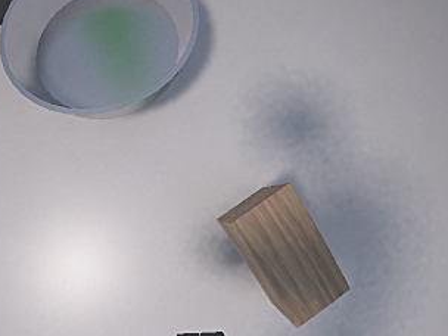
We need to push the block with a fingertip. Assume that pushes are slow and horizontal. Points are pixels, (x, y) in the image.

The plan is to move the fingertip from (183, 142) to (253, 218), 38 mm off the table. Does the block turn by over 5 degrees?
No
